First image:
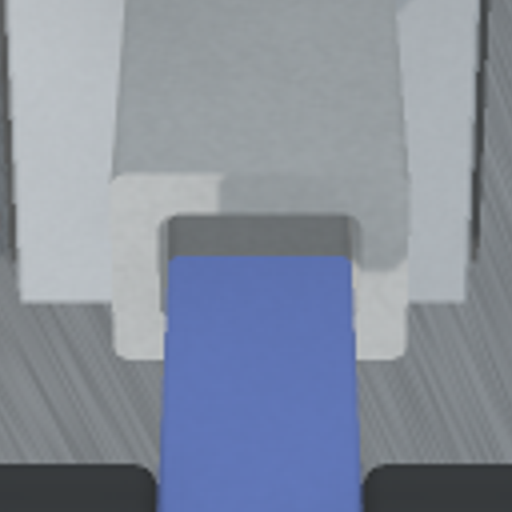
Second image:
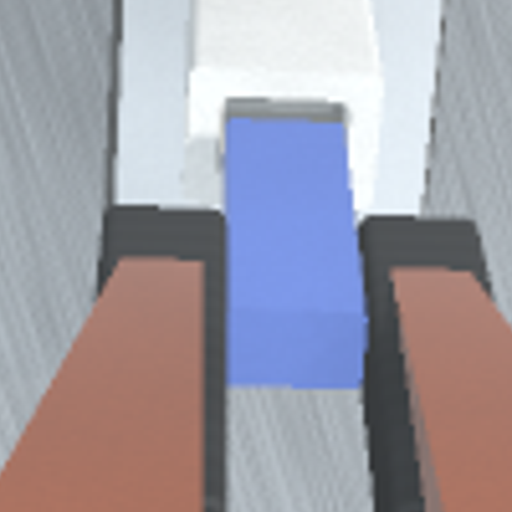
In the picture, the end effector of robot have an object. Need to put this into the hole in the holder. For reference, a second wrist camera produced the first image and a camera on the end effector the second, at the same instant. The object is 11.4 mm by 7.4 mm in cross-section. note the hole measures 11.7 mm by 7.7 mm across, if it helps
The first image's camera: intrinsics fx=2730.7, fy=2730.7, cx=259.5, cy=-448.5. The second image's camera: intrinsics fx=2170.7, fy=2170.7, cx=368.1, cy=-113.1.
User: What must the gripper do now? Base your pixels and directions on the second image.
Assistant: It's lined up and straight, so slide it straight in.
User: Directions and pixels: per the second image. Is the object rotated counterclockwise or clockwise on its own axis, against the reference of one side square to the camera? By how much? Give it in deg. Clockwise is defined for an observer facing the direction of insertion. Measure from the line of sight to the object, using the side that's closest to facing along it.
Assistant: 7° clockwise
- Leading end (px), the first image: x=260, y=303
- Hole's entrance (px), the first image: x=259, y=268
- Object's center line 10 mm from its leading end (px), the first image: x=260, y=417
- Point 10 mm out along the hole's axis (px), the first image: x=259, y=378
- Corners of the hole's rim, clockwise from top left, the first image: x=166, y=220, x=352, y=220, x=351, y=316, x=168, y=316
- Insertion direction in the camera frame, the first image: [0.00, -0.42, 0.91]
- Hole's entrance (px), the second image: x=282, y=139
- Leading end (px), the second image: x=283, y=154
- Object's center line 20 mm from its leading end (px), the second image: x=289, y=261
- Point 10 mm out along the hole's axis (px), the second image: x=285, y=189
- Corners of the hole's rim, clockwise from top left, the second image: x=224, y=101, x=345, y=107, x=339, y=177, x=220, y=172
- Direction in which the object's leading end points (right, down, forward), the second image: [-0.07, -0.35, 0.93]
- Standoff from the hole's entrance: 3.2 mm
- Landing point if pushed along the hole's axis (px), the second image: x=282, y=139
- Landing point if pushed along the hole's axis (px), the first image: x=260, y=269
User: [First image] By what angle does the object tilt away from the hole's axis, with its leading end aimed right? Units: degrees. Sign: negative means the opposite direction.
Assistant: 0
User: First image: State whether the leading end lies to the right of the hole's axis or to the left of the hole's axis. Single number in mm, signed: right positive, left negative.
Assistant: 0.0
